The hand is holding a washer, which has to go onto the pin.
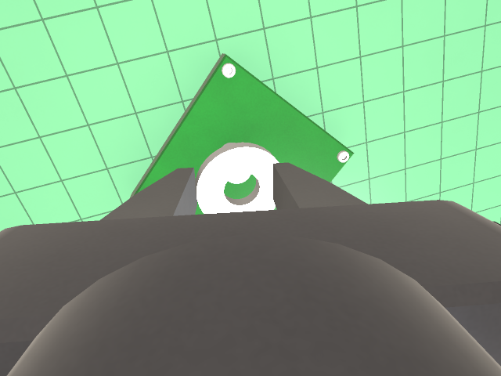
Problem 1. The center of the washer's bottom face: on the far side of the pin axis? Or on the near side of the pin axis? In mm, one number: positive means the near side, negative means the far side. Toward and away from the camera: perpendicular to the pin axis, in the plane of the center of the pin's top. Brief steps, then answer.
Leading end at [239, 183], pin at [237, 171]
Gap along the axis ≈ 4.3 mm
Pushed straight on, it lands at [237, 180]
Its miss has a component of 8.0 px to the far side
Scale that way ≈ 1.94 px/mm
Offset = 8.0 / 1.94 = 4.1 mm
Answer: -4.1

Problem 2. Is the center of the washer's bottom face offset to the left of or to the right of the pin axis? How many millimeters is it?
left, 1.4 mm

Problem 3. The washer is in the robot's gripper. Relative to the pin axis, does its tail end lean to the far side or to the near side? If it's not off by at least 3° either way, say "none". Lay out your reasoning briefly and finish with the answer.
If it were straight, the washer would be seen about 24° from end-on
It's seen about 31° from end-on
Its tail end leans 31 - 24 = 7° to the far side, so its leading end points to the near side
Answer: far side

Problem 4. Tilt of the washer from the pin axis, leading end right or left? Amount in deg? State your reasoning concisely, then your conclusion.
Leading end at [239, 183]
10 mm back along its center line: [244, 194]
If it were straight, that would be at [242, 192]
The difference has a component of 1.7 px right
At about 2.27 px/mm, that's 1.7 / 2.27 = 0.7 mm
Its tail end leans asin(0.7 / 10) = 4° that way, so its leading end points left
Answer: left, 4°

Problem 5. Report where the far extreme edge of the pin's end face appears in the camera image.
[241, 180]

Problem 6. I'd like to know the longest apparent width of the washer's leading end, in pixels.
88 px

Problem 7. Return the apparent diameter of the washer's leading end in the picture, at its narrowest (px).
75 px

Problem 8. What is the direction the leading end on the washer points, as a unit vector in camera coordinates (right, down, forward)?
[-0.27, -0.46, 0.85]
